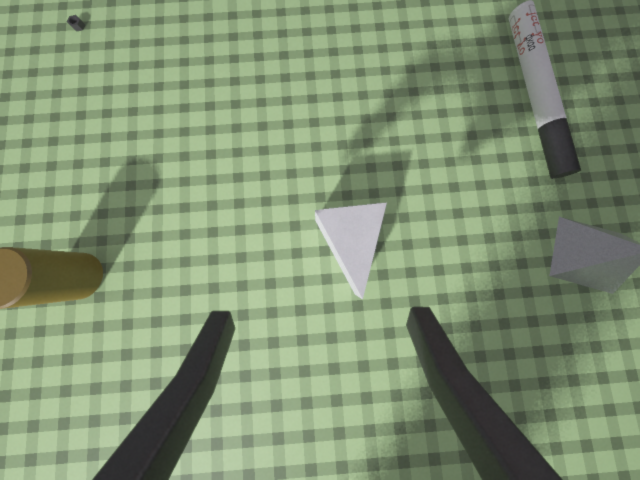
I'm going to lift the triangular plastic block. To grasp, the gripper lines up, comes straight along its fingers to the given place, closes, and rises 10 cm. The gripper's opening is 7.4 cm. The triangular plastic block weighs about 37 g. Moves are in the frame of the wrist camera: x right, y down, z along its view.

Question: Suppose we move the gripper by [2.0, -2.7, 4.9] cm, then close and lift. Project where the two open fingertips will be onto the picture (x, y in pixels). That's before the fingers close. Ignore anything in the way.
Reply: [292, 251] and [410, 249]

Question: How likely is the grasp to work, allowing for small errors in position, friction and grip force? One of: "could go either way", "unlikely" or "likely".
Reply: could go either way

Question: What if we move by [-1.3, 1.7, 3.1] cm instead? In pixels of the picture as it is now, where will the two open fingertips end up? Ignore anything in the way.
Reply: [229, 332] and [363, 329]

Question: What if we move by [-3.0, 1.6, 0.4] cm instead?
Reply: [169, 353] and [336, 350]
